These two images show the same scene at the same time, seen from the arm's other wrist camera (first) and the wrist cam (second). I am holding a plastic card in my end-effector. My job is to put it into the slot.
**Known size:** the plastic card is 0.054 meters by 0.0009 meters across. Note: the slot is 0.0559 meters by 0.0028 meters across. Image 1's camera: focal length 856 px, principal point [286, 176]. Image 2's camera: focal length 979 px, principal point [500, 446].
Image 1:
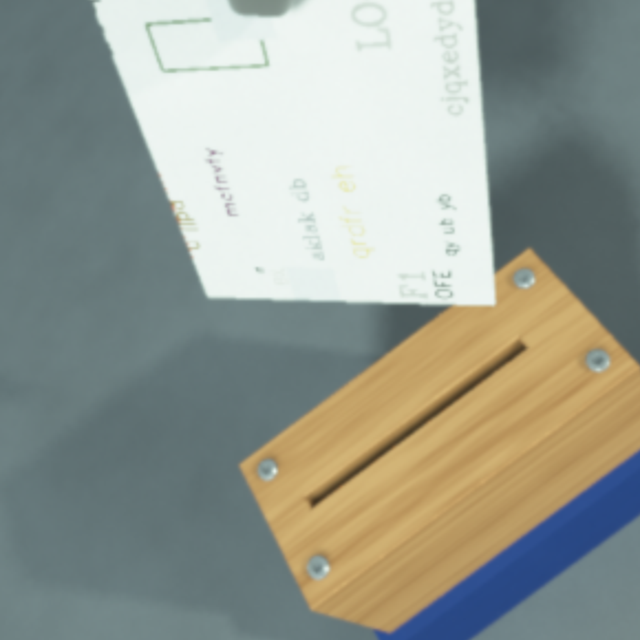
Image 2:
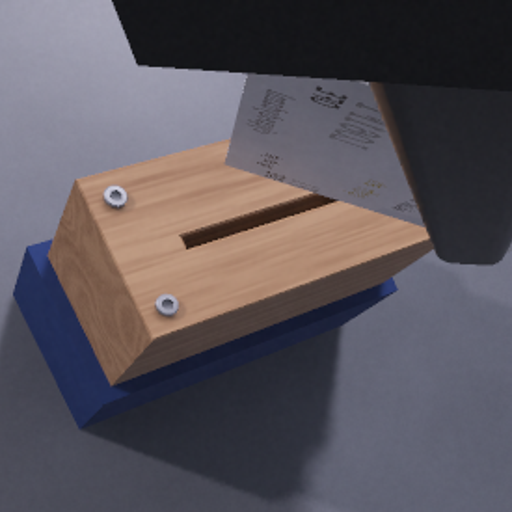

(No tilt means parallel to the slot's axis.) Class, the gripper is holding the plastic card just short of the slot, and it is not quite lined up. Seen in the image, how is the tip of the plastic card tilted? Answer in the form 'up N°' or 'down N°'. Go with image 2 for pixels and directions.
up 16°
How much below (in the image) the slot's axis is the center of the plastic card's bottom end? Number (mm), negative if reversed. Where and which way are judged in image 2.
13.0
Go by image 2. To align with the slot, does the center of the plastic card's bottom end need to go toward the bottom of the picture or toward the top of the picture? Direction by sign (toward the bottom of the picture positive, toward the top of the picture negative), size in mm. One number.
-13.0
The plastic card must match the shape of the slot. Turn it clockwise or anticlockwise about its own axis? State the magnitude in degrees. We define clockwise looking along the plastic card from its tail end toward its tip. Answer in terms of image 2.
37° anticlockwise
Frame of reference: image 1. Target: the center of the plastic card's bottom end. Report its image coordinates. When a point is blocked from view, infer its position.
[345, 299]
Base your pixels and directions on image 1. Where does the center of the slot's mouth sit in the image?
[414, 422]
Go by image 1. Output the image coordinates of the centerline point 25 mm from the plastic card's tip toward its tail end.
[321, 201]
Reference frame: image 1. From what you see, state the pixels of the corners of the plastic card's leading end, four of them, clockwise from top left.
[216, 293], [486, 301], [486, 305], [215, 297]
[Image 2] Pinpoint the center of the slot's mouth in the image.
[303, 205]
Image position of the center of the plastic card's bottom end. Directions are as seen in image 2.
[371, 208]
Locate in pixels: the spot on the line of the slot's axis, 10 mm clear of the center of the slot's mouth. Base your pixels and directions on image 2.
[318, 189]
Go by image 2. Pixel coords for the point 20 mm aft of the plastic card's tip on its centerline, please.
[392, 197]
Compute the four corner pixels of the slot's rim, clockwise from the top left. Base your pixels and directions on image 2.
[181, 236], [404, 166], [409, 177], [187, 249]
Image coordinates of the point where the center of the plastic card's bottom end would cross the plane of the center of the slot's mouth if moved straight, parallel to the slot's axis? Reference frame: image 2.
[307, 263]
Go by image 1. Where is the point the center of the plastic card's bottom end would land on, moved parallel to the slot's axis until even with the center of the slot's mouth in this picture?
[402, 363]
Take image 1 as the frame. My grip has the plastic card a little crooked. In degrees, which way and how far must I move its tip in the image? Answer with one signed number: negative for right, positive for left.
-11°
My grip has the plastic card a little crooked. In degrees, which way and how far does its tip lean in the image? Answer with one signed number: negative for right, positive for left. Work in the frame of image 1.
11°
